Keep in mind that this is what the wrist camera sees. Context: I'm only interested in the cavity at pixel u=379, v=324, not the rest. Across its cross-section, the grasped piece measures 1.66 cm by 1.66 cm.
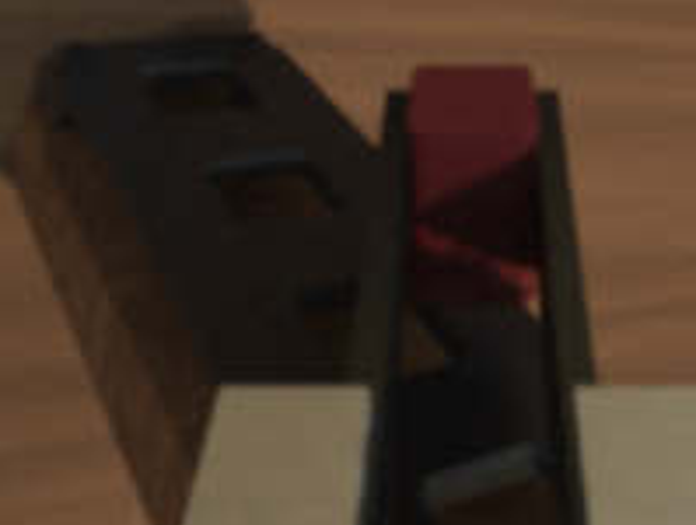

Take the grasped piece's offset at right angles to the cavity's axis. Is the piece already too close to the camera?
No

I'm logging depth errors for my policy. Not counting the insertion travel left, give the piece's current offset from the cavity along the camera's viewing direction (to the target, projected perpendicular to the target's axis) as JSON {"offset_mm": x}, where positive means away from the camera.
{"offset_mm": 7.6}

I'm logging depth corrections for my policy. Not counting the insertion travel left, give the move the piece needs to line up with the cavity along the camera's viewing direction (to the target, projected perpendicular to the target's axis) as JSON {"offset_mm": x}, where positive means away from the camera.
{"offset_mm": -7.6}

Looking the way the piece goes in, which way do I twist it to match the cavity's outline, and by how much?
Counterclockwise, 32°

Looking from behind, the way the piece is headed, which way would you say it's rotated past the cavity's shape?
Clockwise.

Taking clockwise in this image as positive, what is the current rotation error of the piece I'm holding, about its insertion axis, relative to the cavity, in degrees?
+32°

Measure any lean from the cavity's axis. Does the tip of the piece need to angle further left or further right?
Further left

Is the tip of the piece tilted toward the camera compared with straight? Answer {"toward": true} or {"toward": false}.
{"toward": false}

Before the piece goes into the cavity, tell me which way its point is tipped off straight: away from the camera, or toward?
Away

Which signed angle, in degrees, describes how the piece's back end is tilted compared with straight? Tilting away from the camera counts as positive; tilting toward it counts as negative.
-8°

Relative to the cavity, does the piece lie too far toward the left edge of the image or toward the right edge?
It lies too far toward the right edge.

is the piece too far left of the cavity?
no

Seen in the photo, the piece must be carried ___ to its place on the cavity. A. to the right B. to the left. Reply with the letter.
B
